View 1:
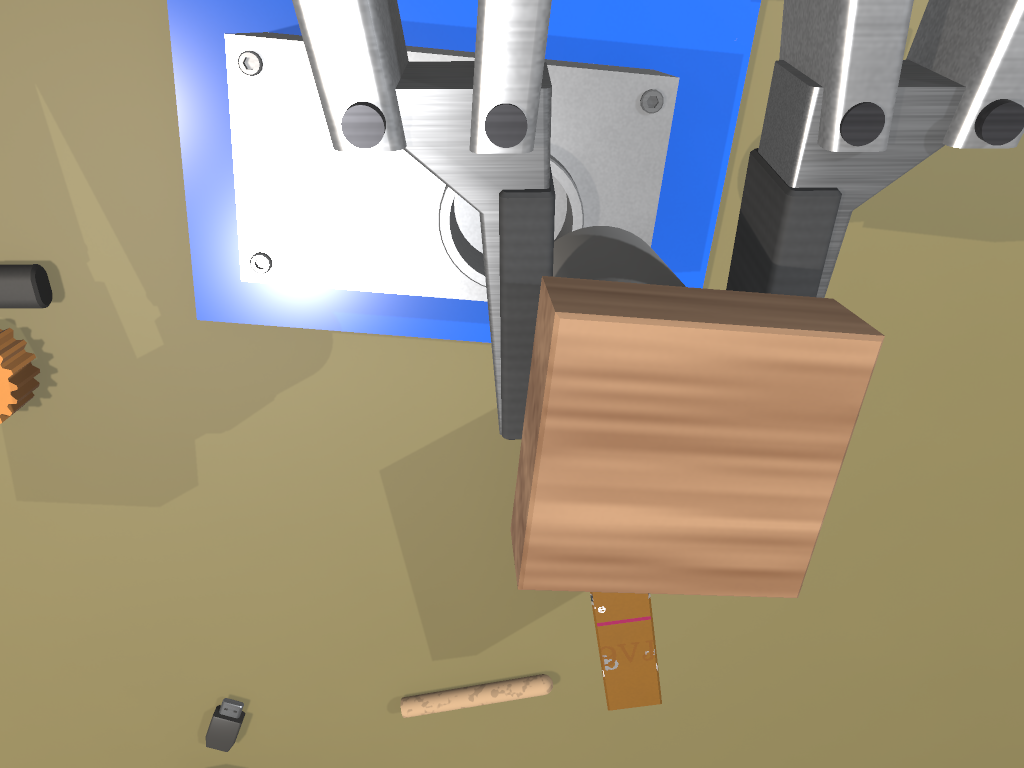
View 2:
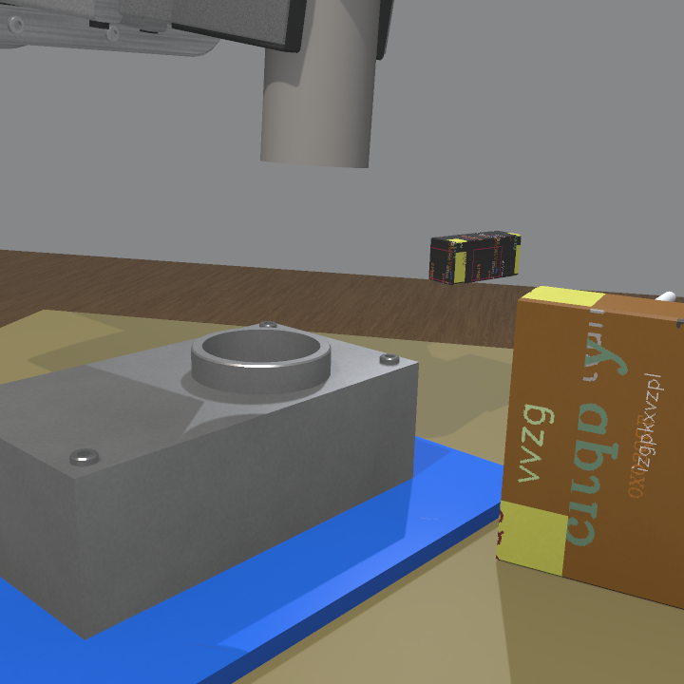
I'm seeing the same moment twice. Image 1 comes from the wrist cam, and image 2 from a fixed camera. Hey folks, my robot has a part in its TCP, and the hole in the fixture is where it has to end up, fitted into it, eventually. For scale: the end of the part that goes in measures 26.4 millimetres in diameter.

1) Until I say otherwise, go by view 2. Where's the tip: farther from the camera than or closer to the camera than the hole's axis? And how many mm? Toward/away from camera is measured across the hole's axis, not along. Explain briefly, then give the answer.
View 2: tip at (314, 164), hole at (261, 344)
View 1: tip at (596, 296), hole at (511, 222)
Let g be the gap along the axis, d the offset away from view 2's camera, and s the offset to the right in view 2
s ≈ 12.5 mm
In view 2 it looks 44.0 mm out along the axis: 0.96 g + 0.28 d - 0.01 s = 44.0
In view 1 it looks 15.2 mm across the axis (right is positive): 0.79 d + 0.62 s = 15.2
Solving: g = 43.2 mm, d = 9.4 mm
So: 9.4 mm farther

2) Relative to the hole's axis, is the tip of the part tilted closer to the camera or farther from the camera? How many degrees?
3° closer
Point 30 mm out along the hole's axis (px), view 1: (512, 258)
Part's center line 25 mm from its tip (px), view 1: (624, 348)
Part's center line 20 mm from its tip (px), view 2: (319, 78)
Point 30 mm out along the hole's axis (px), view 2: (261, 223)
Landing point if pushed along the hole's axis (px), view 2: (311, 334)
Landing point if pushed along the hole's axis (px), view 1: (576, 236)

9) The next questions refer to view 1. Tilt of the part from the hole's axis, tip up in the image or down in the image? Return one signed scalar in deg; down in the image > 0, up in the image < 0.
0
